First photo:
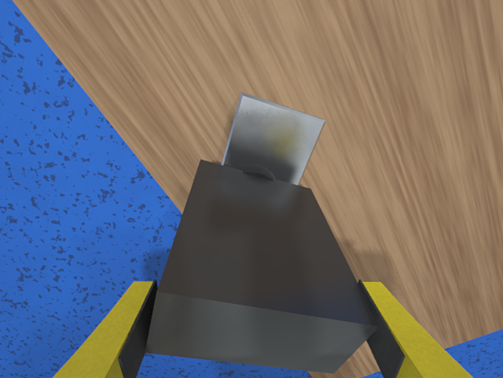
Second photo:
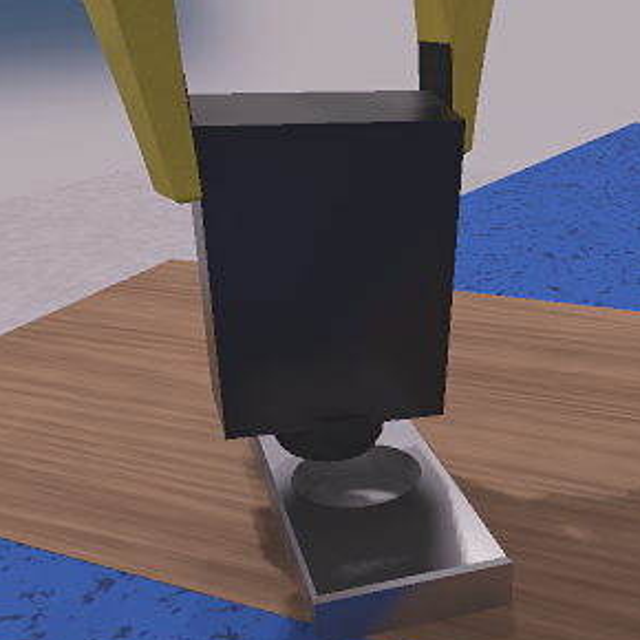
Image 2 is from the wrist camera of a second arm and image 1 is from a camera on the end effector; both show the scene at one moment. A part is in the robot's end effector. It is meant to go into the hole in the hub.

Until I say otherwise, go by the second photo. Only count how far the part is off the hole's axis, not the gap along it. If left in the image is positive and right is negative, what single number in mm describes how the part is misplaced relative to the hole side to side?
+6.7 mm
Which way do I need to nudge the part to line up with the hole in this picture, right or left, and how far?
Right, 6.7 mm
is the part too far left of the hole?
yes
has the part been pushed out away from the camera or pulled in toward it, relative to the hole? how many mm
pushed out away from the camera, 11.1 mm
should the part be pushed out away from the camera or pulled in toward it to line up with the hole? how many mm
pulled in toward the camera, 11.1 mm
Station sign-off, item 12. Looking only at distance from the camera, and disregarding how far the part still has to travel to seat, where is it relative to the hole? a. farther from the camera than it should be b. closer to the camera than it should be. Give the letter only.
a
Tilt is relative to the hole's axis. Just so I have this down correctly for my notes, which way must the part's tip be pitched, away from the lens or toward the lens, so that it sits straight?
Toward
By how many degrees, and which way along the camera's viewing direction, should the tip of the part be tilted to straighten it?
5° toward the camera
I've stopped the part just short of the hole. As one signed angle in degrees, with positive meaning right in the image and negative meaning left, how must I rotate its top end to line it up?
-4°
